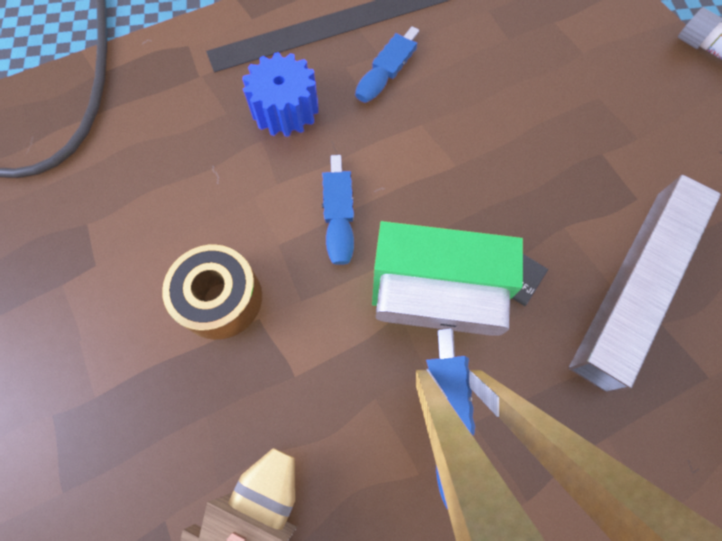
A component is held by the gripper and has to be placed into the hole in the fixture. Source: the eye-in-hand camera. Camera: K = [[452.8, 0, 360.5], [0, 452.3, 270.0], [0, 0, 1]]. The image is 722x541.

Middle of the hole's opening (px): (448, 325)
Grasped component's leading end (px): (445, 330)
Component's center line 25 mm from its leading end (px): (450, 396)
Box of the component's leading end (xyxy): [438, 328, 452, 331]
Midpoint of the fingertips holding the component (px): (447, 376)
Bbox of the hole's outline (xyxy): [440, 323, 456, 326]
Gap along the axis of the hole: 2.2 mm
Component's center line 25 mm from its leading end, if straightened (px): (440, 395)
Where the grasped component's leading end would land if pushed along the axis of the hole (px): (445, 324)

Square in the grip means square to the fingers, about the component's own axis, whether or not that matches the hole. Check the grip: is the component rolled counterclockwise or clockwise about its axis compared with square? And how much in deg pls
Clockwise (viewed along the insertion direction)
Hard to tell from this view: probably between 13° counterclockwise and 45° counterclockwise. A closer look or another angle would help.

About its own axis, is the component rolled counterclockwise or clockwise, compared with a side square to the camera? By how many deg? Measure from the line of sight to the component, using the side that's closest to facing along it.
Unclear from this view: somewhere between 10° counterclockwise and 43° counterclockwise. A closer look or another angle would help.

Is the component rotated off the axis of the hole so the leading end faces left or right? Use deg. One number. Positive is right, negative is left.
-8

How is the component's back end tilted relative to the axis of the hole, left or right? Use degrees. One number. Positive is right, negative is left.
8

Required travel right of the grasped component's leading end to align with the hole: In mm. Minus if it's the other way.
1.0

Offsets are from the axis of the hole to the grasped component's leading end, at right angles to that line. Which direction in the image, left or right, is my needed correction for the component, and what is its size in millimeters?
Right, 1.0 mm

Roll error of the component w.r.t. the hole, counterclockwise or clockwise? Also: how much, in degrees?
Hard to tell from this view: probably between 13° counterclockwise and 46° counterclockwise. I'd look again from closer, or from another side.
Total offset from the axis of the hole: 1.2 mm
